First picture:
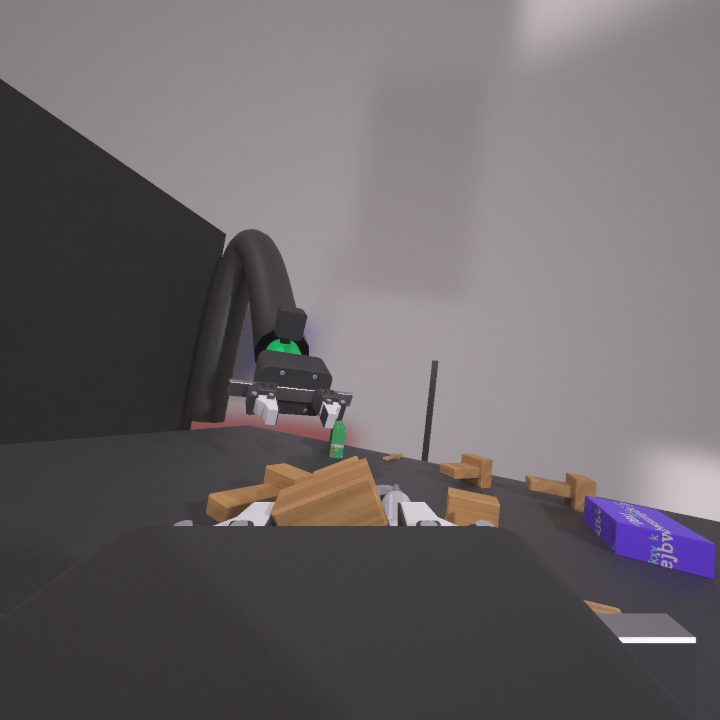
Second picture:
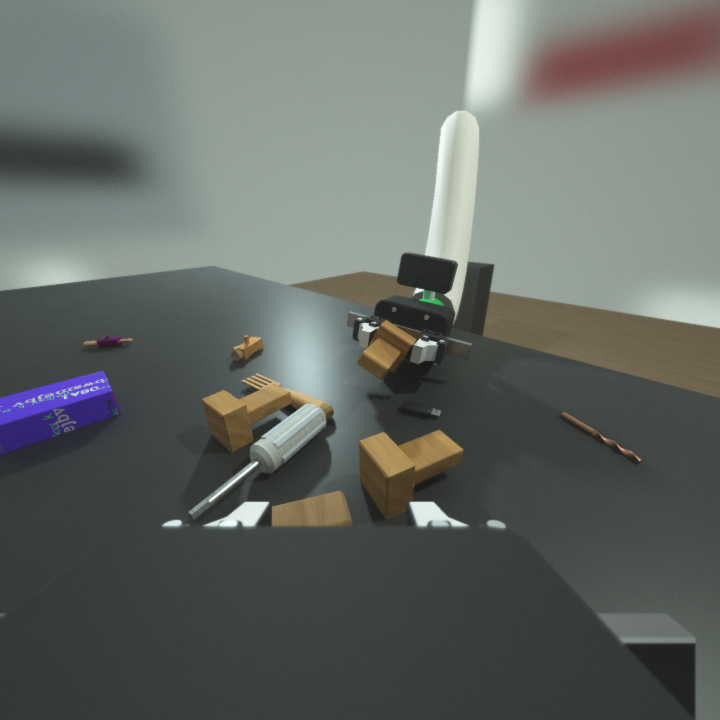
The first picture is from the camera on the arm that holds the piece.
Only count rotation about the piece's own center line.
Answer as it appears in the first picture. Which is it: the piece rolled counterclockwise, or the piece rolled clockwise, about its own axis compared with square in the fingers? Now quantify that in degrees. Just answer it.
20° counterclockwise

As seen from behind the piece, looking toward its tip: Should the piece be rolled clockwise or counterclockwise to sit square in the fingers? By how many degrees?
20° clockwise

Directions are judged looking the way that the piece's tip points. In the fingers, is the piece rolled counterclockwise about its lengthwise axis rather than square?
yes

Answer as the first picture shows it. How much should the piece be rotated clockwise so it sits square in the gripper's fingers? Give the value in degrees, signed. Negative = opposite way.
20
